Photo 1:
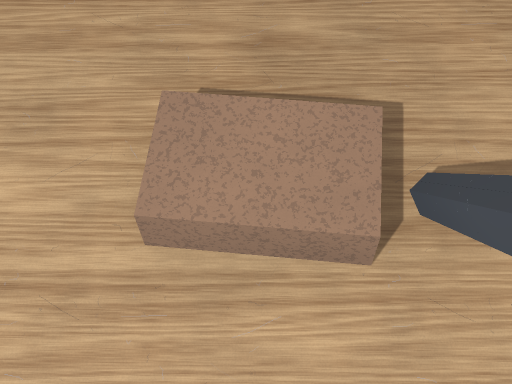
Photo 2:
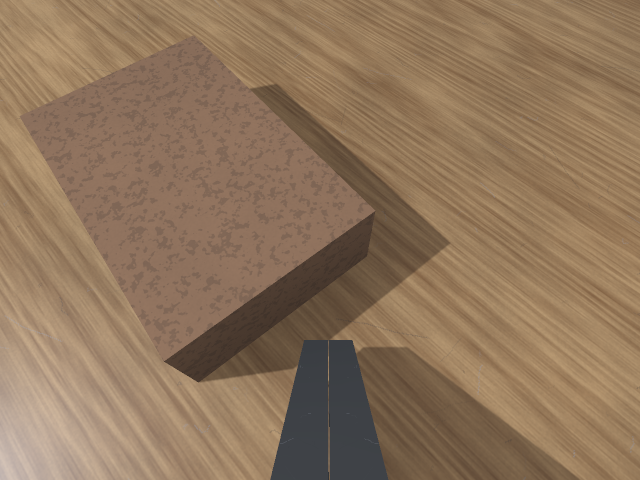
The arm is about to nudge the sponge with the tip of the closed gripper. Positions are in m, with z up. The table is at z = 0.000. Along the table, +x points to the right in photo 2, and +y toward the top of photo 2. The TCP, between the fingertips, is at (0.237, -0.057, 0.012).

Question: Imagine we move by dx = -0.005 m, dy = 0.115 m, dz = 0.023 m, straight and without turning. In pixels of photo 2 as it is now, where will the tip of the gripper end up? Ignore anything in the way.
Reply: (311, 37)

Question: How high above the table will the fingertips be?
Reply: 0.034 m

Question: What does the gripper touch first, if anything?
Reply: The sponge

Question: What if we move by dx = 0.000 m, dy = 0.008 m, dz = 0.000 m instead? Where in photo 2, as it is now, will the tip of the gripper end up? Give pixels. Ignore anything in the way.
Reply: (328, 331)
